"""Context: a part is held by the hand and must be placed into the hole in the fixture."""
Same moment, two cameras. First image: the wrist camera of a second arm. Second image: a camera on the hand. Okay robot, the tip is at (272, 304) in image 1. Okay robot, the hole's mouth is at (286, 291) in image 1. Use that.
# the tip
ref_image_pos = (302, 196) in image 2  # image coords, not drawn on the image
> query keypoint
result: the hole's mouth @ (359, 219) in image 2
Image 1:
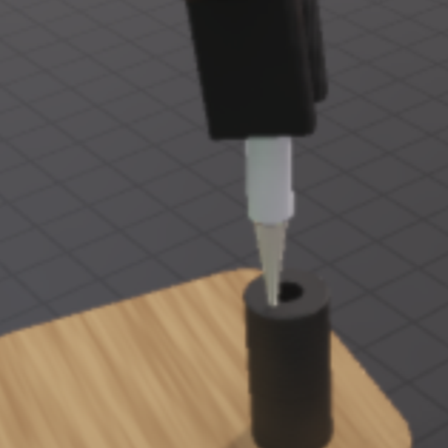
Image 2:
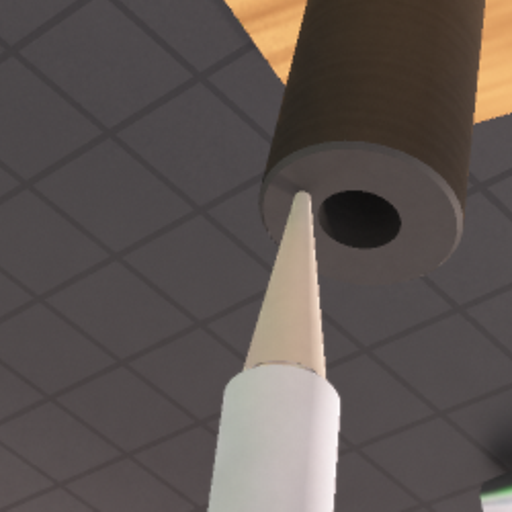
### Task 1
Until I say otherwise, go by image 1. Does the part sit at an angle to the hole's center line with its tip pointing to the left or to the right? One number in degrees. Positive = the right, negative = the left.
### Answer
-1
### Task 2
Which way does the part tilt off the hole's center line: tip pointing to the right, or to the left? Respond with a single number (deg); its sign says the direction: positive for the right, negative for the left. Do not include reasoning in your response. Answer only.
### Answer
-1
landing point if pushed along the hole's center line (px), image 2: (303, 195)
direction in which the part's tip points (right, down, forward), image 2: [0.08, -0.64, 0.76]
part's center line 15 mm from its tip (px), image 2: (284, 370)
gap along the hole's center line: 0 mm
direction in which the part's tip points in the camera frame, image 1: [0.03, 0.92, 0.39]
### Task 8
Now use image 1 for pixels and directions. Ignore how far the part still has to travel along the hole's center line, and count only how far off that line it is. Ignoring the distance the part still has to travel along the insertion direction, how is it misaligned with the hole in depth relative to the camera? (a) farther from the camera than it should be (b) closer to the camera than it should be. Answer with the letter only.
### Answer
b
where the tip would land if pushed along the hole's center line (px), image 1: (272, 305)
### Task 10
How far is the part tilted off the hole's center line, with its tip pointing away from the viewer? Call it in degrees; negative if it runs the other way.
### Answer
-5
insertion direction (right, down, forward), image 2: [0.16, -0.63, 0.76]
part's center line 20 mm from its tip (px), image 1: (269, 198)
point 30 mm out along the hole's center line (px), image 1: (279, 138)
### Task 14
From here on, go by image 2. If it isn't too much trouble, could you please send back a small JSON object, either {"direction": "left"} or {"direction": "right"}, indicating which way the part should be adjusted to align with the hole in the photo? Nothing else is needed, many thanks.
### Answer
{"direction": "right"}
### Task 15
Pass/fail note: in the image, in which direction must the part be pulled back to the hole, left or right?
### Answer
Right
